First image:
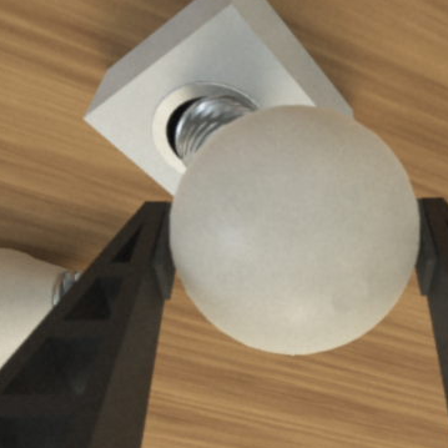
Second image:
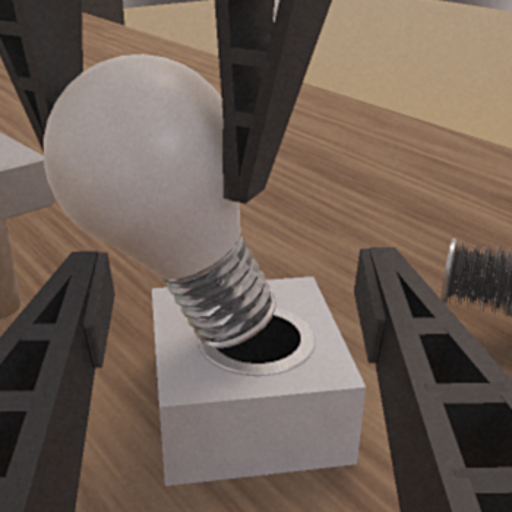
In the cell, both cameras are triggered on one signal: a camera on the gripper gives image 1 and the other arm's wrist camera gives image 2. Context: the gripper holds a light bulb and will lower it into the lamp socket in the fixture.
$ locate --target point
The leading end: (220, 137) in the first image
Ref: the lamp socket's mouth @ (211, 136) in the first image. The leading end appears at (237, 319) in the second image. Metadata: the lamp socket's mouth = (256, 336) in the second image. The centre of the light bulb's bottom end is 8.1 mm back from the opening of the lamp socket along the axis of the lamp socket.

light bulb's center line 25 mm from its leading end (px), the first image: (247, 170)
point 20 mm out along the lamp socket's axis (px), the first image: (204, 178)
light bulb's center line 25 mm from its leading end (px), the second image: (199, 252)
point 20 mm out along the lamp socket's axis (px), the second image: (257, 279)
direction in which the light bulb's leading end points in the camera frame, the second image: [0.42, 0.78, 0.46]
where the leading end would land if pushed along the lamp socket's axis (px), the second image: (237, 342)
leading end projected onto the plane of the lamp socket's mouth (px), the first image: (222, 121)
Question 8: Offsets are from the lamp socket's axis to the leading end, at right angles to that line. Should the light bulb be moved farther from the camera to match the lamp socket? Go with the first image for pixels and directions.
Yes
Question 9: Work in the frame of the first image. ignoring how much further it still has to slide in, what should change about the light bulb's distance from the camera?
make it farther
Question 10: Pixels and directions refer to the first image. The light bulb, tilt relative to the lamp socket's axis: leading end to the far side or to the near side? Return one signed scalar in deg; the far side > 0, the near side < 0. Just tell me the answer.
18
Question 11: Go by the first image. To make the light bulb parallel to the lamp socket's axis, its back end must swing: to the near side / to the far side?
far side
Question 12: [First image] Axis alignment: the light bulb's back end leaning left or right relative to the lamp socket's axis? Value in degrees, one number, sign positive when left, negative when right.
-18
